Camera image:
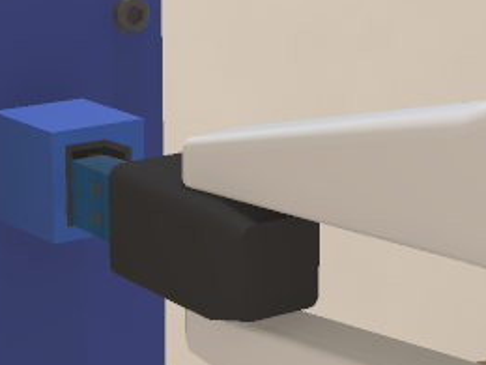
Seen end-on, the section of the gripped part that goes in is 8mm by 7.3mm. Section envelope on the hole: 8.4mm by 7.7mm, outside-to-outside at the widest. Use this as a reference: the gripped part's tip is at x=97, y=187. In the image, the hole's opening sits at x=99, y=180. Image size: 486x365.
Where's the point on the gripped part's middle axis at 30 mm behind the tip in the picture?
x=243, y=250

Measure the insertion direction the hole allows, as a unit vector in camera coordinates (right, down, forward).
[-0.63, -0.22, 0.74]

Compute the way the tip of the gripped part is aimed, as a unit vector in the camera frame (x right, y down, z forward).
[-0.62, -0.24, 0.75]

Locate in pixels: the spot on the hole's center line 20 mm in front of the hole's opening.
x=194, y=216

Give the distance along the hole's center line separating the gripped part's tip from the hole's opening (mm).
3.7 mm

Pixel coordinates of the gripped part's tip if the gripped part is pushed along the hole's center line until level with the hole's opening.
x=81, y=181

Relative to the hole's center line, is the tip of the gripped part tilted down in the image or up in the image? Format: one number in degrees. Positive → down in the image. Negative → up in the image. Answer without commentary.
-1.5

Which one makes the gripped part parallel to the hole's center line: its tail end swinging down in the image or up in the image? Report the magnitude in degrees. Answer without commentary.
Up, 1.5°

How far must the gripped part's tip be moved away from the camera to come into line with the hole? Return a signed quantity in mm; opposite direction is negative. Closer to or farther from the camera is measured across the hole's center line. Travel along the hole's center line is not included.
2.4

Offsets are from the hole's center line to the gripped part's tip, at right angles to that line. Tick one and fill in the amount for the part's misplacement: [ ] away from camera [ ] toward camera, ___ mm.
Toward camera, 2.4 mm

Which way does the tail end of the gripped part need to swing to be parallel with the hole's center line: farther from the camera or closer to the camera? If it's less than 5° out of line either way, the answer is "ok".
ok

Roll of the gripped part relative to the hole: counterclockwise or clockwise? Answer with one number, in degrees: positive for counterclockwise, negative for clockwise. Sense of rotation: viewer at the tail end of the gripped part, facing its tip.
0.6
